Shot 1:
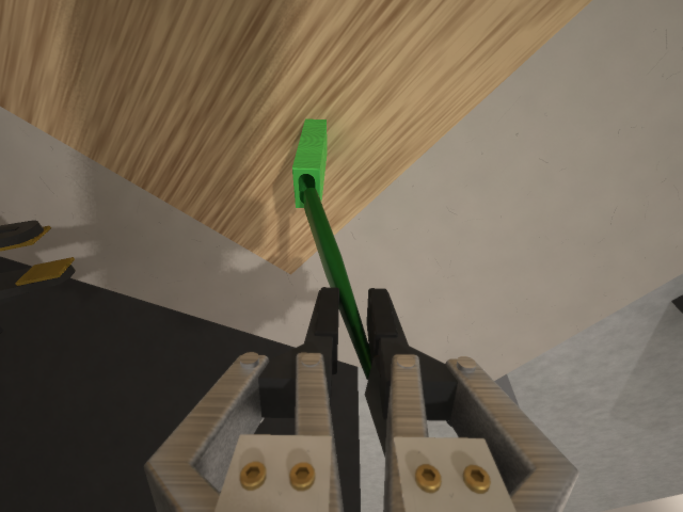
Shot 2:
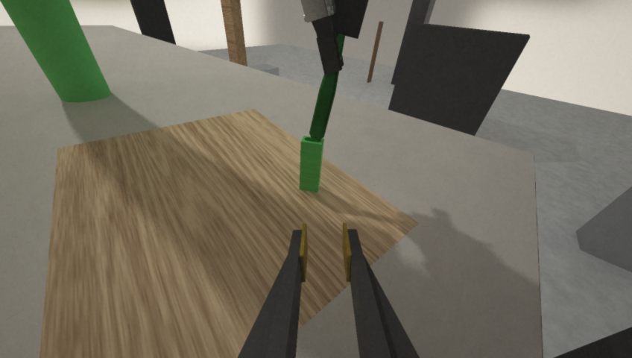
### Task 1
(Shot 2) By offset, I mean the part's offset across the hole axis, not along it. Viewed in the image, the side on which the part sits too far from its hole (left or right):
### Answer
Right

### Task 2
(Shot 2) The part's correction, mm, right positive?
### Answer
-2.9 mm

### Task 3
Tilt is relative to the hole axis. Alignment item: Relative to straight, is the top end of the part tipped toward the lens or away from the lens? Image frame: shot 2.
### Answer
The top end is tipped 16° away from the lens.

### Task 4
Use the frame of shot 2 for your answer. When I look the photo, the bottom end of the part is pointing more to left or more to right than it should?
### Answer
left

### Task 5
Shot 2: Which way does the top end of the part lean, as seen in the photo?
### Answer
Right
